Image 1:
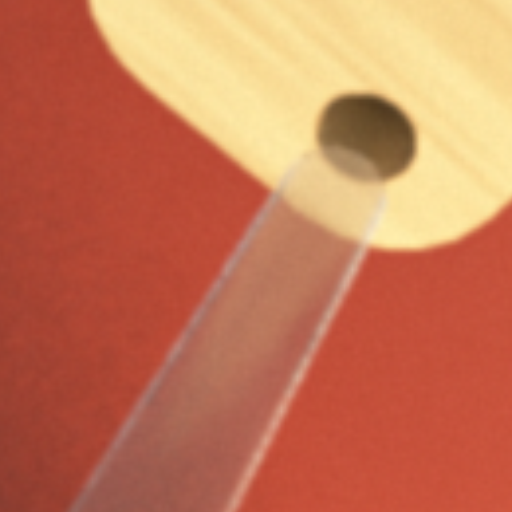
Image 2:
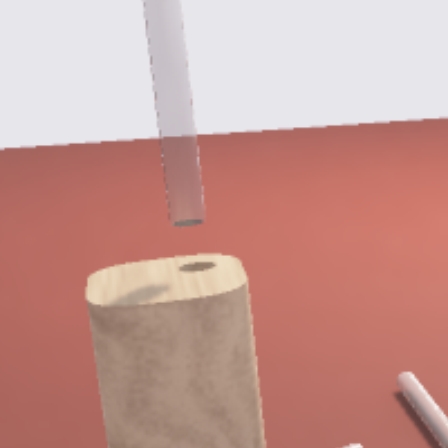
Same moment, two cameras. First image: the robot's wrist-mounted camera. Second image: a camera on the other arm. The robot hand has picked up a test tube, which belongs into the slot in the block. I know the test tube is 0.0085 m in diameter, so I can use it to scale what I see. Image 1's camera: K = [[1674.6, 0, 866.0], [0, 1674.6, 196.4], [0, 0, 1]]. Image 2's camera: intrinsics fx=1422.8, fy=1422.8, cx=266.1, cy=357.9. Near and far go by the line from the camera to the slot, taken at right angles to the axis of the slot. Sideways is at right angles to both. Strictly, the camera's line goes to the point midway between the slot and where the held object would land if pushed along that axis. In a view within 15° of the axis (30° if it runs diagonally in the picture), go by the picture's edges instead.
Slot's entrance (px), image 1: [366, 138]
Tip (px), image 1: [338, 187]
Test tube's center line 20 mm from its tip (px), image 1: [265, 315]
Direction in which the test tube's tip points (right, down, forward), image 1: [-0.01, -0.48, 0.88]
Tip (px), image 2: [188, 223]
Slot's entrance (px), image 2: [196, 266]
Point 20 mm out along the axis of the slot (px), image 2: [187, 184]
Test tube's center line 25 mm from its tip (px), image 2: [175, 116]
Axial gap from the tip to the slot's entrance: 11 mm
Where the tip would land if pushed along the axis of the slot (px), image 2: [193, 267]
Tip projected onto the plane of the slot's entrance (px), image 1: [370, 131]
